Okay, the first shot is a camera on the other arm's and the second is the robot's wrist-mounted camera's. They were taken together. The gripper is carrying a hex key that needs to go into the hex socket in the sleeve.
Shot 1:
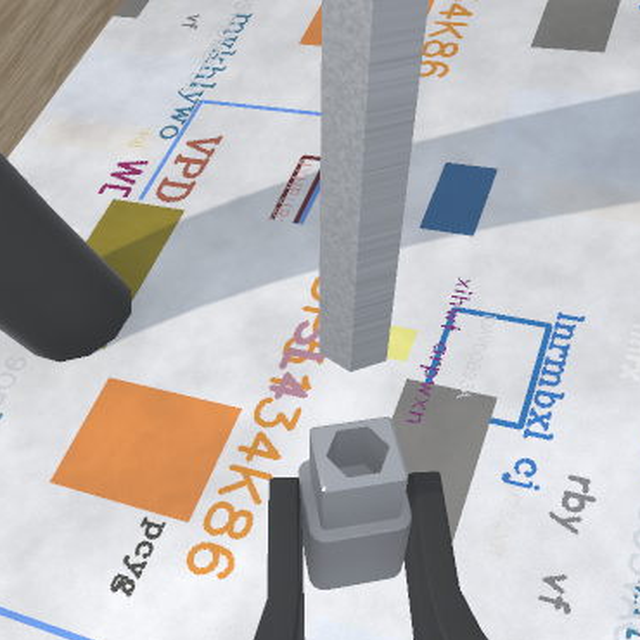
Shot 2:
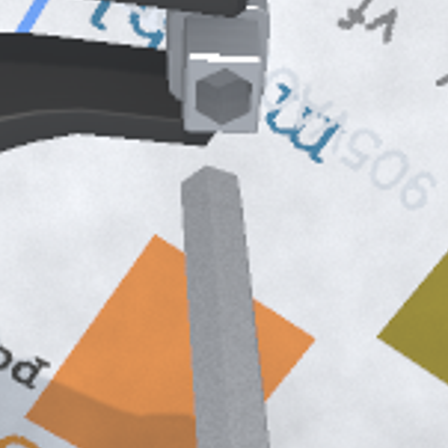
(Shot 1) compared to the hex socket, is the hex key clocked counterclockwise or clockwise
counterclockwise
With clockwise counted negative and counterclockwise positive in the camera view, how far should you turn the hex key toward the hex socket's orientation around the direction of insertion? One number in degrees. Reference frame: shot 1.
-12°
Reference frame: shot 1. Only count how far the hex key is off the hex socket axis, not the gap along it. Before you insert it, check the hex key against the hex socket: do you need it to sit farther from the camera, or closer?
Farther
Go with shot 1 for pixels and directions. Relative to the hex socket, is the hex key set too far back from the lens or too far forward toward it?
Too far forward toward the lens, 3 mm.
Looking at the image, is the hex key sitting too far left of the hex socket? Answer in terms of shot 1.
Yes
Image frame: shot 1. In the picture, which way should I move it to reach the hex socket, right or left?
right
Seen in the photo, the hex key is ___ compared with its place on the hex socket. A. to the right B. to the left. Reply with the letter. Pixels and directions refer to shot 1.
B
